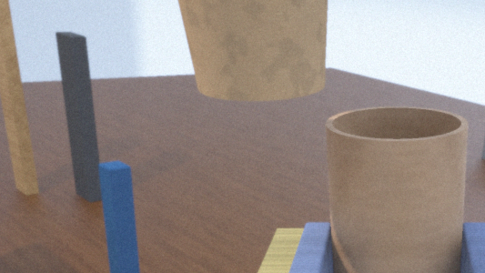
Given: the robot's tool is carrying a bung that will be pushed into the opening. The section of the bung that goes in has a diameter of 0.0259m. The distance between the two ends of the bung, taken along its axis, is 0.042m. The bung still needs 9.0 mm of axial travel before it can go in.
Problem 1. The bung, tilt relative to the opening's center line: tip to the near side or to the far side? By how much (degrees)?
Far side, 2.5°
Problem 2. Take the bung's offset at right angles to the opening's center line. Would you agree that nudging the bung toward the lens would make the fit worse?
Yes
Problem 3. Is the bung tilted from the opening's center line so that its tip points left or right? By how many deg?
Left, 0.6°
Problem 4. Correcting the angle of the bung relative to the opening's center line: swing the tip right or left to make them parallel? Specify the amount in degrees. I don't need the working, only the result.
Right, 0.6°
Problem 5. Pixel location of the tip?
(262, 85)
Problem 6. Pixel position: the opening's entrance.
(396, 121)
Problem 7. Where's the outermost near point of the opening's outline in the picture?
(404, 138)
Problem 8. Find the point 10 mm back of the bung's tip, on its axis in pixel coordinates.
(257, 27)
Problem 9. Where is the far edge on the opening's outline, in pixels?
(390, 107)
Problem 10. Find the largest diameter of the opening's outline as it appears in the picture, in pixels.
129 px
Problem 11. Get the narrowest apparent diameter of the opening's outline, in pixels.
31 px
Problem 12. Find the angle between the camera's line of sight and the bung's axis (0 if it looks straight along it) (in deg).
77.5°
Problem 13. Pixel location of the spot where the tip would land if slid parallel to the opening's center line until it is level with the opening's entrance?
(267, 133)
